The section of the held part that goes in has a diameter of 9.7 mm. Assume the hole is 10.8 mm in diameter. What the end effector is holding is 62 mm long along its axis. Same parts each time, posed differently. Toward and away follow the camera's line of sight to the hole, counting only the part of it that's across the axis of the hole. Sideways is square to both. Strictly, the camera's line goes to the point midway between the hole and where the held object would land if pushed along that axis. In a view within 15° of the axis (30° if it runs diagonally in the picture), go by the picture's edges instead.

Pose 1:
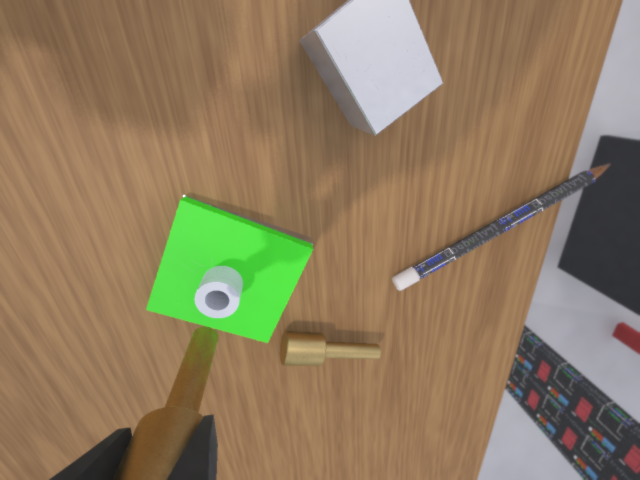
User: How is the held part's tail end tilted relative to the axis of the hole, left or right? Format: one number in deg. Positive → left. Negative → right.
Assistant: 0.0

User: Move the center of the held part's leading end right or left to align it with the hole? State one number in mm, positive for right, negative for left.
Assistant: 0
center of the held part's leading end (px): x=205, y=336

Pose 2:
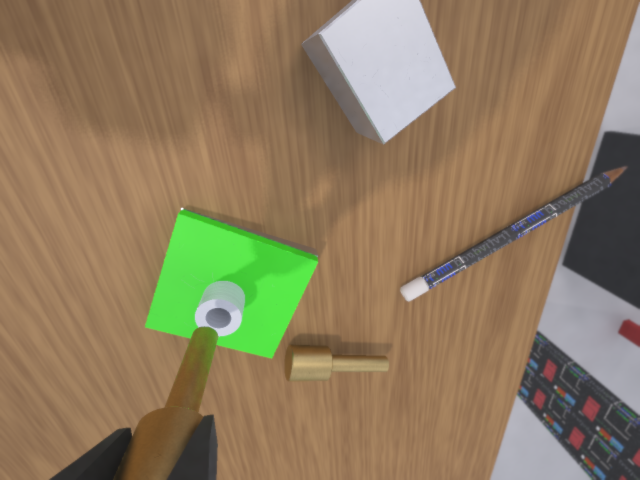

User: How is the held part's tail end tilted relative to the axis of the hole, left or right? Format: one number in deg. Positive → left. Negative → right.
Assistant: -0.1

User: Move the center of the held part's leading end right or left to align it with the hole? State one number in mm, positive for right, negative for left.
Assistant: +3
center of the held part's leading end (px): x=205, y=336

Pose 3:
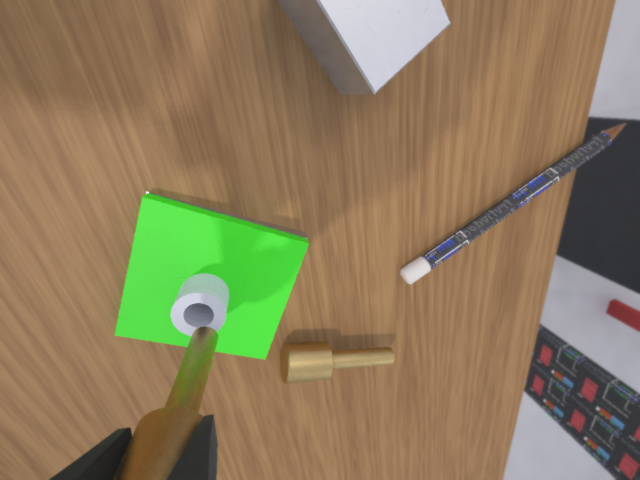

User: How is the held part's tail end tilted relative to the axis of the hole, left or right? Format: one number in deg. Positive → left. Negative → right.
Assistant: +3.0

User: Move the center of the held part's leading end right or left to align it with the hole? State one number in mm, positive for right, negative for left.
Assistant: -4
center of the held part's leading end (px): x=205, y=336

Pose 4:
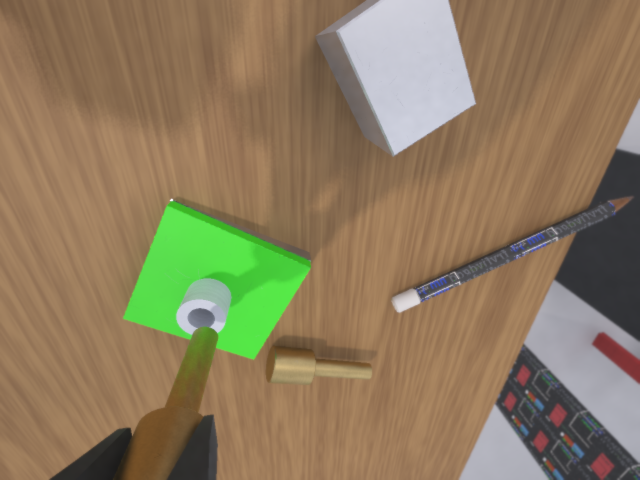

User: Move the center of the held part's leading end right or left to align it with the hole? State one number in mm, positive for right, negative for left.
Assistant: -4
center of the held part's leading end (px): x=205, y=336

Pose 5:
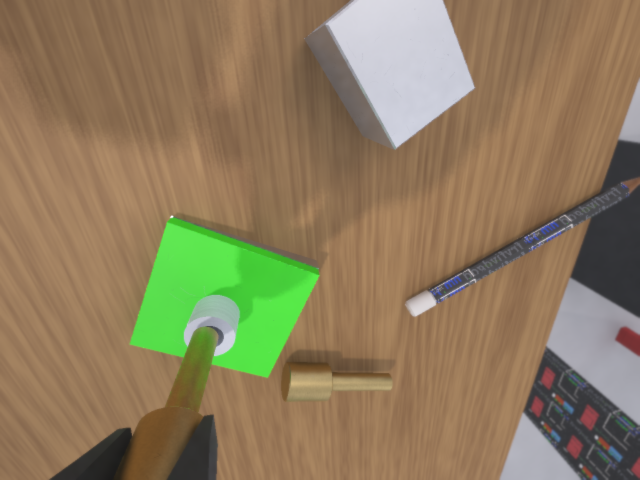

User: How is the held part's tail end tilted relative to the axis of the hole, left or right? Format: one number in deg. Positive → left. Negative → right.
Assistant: 0.0

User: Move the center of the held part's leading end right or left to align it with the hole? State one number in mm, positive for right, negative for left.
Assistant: +2
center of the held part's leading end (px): x=205, y=336

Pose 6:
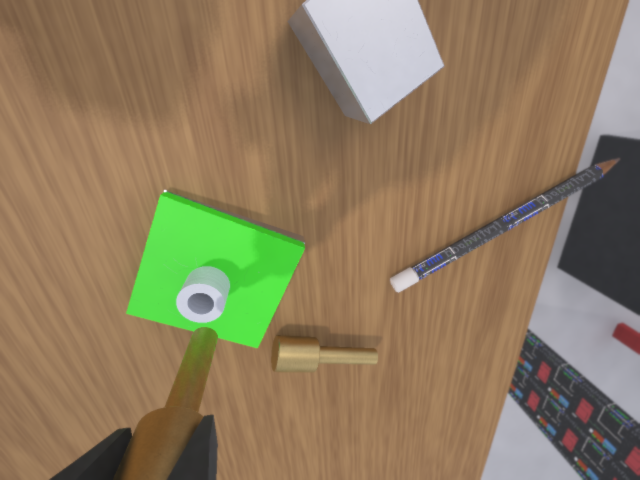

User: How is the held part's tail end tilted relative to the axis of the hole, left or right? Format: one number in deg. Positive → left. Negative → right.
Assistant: 0.0

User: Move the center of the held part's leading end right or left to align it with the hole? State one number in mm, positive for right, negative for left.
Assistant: -6
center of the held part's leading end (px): x=204, y=337

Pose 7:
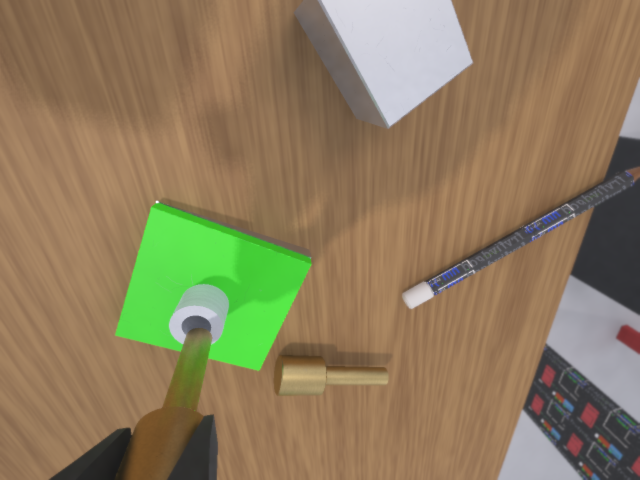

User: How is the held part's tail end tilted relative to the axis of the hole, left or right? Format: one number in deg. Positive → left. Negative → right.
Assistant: -2.6

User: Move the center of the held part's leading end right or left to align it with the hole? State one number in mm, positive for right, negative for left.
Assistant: -2
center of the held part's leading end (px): x=199, y=338

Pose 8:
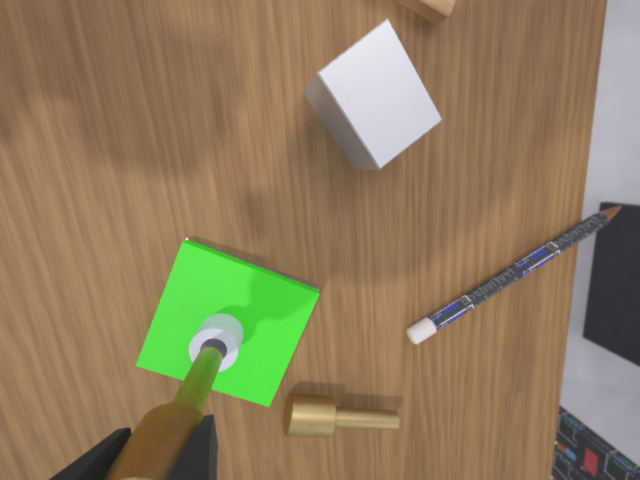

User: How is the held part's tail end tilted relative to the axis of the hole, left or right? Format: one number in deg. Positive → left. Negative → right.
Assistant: 0.0

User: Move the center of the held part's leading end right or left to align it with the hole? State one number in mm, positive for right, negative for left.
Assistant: 0
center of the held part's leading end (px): x=209, y=358
